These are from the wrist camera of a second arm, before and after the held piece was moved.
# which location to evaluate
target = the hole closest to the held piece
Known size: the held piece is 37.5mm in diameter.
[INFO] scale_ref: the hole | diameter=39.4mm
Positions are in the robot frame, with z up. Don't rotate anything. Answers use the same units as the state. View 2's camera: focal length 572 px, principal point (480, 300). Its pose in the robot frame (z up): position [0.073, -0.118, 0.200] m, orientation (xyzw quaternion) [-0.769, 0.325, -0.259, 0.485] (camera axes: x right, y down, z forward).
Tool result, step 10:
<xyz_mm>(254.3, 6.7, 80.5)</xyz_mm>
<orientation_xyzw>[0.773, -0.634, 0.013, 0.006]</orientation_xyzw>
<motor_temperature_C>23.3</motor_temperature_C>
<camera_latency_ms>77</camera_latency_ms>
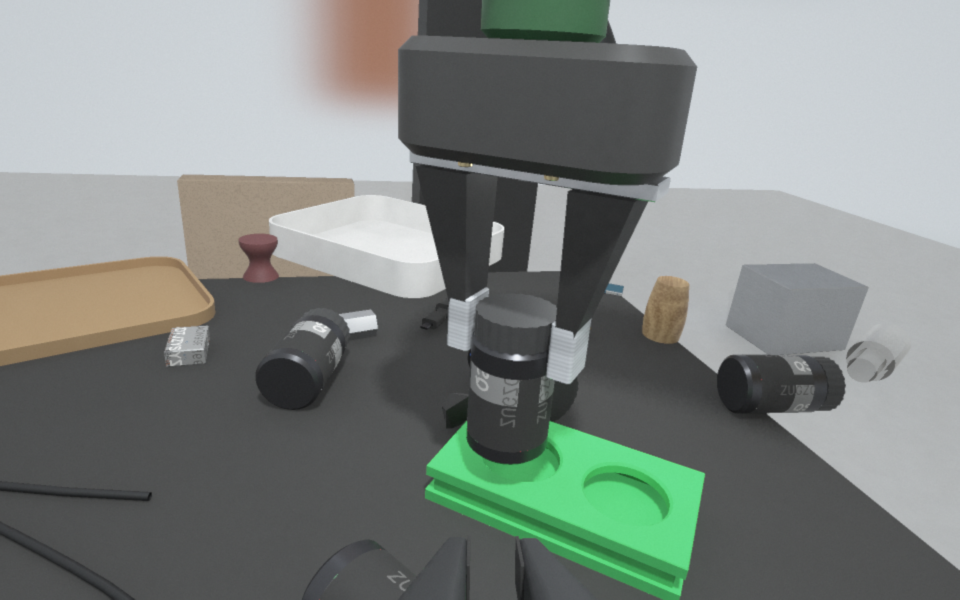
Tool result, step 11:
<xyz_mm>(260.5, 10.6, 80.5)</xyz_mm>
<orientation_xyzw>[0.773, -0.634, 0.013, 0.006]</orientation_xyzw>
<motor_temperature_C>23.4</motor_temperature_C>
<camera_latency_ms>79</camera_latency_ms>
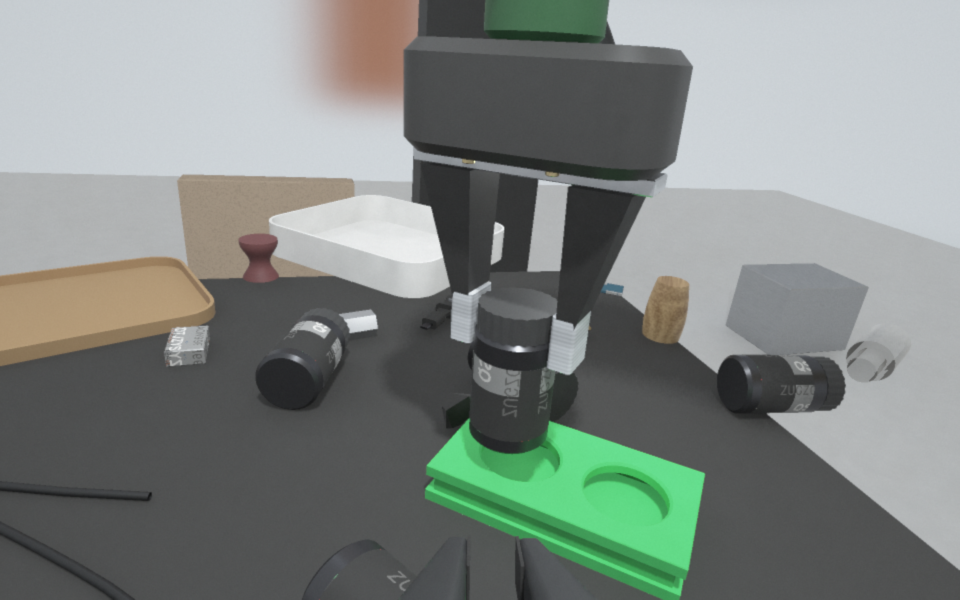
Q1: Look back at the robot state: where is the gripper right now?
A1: (260.5, 10.6, 80.5)
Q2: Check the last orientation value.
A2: [0.773, -0.634, 0.013, 0.006]
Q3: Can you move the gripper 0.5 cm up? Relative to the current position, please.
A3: (0.0, 0.0, 5.0)
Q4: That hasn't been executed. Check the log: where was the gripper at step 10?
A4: (254.3, 6.7, 80.5)
